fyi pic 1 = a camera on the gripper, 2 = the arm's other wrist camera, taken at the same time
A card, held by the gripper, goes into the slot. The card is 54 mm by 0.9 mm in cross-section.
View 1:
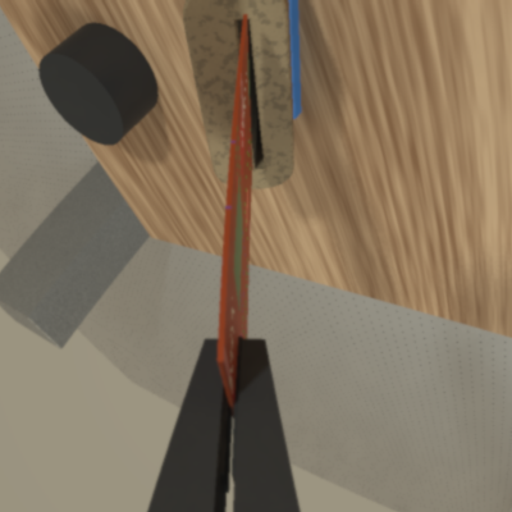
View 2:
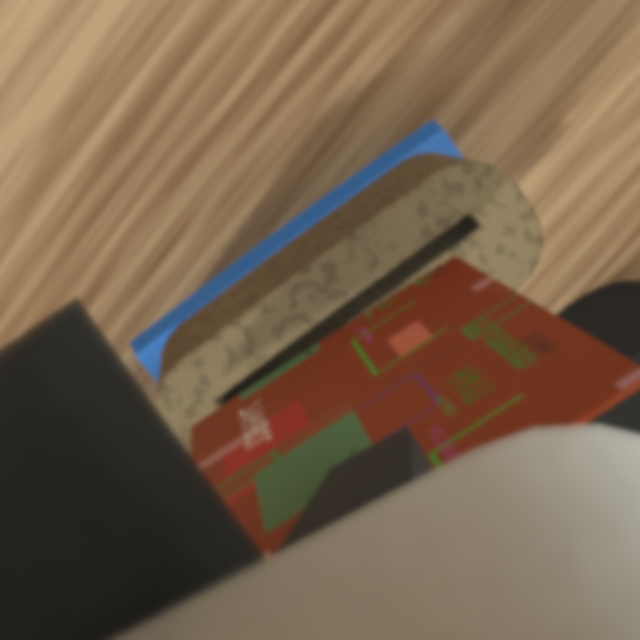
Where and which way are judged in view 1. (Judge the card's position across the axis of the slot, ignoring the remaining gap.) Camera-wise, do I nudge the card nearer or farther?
farther
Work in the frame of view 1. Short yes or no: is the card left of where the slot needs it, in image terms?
Yes
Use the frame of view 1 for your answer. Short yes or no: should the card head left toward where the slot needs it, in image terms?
No
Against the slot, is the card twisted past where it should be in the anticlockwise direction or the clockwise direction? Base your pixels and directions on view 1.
clockwise
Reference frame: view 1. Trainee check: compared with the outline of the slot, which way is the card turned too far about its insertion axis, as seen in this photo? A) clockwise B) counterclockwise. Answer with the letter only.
A
